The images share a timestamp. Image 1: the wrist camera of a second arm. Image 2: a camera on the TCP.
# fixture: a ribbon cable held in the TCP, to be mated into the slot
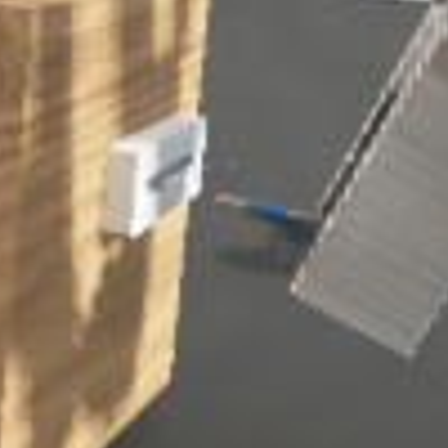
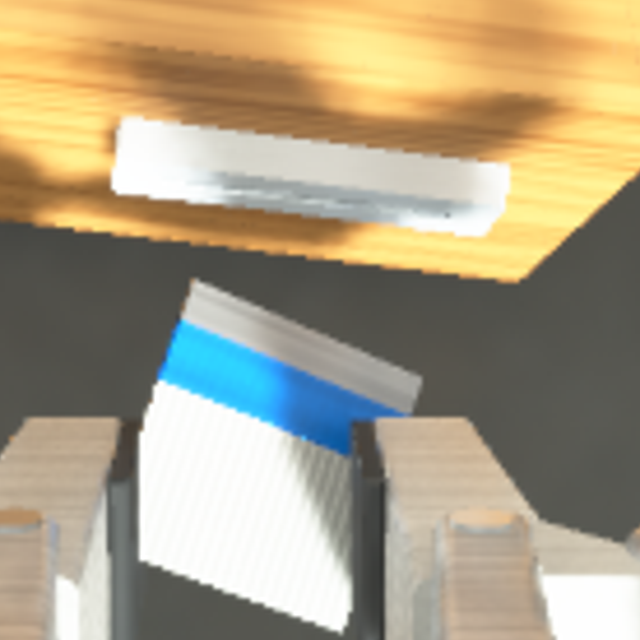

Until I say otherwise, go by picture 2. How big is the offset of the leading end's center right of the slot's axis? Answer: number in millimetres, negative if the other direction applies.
+1.6

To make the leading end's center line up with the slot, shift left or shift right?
Left

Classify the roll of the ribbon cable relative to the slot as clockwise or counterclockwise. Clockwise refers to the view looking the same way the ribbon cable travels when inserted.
Clockwise

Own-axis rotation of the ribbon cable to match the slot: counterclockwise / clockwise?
Counterclockwise

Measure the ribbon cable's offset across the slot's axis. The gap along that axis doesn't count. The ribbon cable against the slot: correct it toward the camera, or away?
toward the camera

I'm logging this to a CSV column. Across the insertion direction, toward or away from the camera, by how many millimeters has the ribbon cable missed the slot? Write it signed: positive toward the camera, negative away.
-5.0

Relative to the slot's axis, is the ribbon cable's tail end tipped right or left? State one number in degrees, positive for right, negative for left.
-12

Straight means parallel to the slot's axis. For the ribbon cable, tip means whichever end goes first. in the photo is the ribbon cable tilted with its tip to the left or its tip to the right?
right

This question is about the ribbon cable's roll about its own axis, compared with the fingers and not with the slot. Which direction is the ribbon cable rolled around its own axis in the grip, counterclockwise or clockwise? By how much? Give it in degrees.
Clockwise, 26°
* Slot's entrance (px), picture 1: [171, 173]
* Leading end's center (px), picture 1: [252, 218]
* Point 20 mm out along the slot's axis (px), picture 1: [314, 196]
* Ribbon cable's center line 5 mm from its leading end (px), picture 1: [285, 225]
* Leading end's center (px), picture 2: [309, 330]
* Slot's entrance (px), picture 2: [305, 199]
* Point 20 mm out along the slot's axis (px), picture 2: [285, 408]
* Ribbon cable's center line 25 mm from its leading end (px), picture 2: [228, 581]
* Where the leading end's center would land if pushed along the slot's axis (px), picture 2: [321, 214]
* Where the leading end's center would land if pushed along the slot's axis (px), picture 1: [171, 205]

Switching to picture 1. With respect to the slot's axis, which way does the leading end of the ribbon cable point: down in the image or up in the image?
Up

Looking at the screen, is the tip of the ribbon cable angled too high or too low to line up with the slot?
Too high

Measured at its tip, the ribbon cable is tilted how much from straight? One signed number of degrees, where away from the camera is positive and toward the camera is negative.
+12°

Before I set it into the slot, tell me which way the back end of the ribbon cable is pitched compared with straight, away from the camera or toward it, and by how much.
Toward the camera by 12°
